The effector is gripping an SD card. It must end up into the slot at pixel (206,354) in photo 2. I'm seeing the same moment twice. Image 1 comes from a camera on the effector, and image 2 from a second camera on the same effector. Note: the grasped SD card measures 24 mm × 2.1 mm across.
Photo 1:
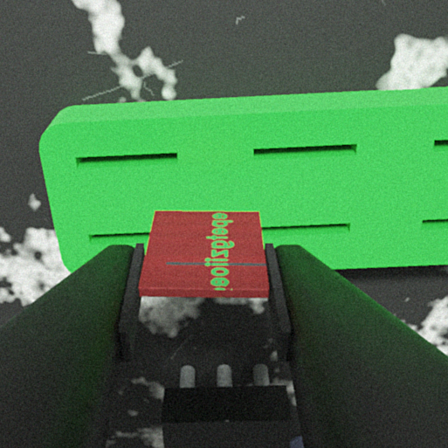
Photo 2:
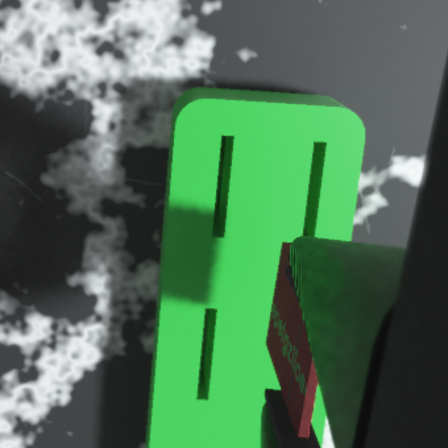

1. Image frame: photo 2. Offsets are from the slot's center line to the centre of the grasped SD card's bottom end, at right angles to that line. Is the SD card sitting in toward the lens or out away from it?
in
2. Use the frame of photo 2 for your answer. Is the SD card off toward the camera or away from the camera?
toward the camera
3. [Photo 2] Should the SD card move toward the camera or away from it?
away
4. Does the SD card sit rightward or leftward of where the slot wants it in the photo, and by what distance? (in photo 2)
Rightward, 19.8 mm
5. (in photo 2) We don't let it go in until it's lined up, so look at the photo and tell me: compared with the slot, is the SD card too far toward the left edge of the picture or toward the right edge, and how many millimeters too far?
Toward the right edge, 19.8 mm
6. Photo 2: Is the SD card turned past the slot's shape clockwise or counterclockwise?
clockwise
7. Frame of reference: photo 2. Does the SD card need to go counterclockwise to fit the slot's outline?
Yes
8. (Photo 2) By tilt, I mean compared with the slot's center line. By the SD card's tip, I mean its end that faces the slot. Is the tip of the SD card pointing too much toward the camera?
No
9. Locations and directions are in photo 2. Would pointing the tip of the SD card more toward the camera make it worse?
No
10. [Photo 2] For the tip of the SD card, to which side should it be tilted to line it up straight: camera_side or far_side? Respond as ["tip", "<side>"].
["tip", "camera_side"]
